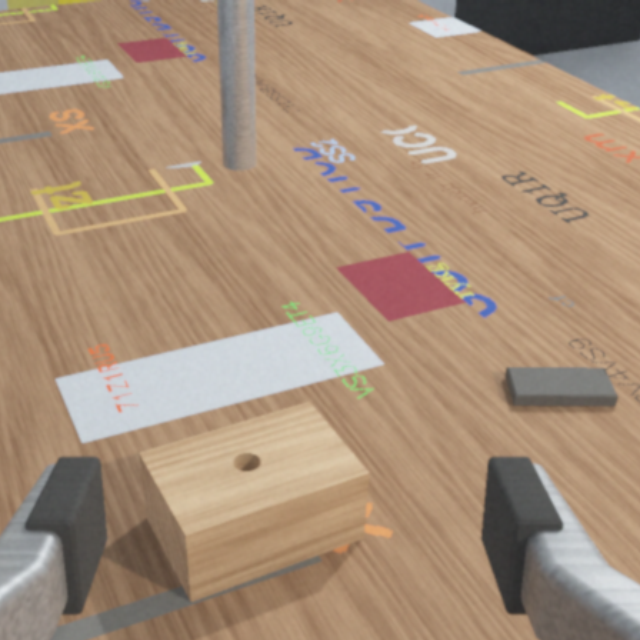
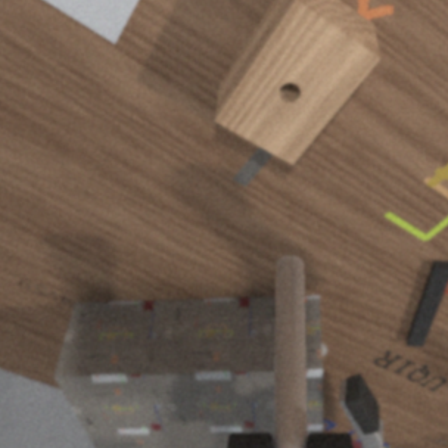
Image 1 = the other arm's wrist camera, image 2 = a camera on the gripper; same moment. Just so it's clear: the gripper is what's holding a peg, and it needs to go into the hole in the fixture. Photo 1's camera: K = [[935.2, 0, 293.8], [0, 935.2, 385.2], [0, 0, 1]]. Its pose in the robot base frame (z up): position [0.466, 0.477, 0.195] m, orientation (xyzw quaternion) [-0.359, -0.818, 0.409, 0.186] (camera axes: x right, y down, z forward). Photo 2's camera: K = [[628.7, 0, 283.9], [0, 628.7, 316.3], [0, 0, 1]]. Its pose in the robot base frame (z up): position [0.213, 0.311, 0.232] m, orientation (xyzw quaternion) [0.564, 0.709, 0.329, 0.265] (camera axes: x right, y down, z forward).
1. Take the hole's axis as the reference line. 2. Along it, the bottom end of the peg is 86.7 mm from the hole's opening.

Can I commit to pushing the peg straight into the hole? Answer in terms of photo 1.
Yes. It's lined up and straight, so guide it straight in.
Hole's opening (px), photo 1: (246, 462)
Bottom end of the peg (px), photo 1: (239, 163)
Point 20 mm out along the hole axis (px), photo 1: (245, 404)
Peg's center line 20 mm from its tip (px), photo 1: (237, 72)
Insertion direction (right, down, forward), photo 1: [-0.01, 0.80, 0.60]
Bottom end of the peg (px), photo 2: (289, 265)
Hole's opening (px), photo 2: (289, 92)
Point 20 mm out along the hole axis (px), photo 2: (289, 124)
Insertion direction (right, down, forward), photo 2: [0.00, -0.77, 0.64]
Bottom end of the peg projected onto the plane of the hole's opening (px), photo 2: (289, 92)
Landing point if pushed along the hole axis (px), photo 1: (247, 461)

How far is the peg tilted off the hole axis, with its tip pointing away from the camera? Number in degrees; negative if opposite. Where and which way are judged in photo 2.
0
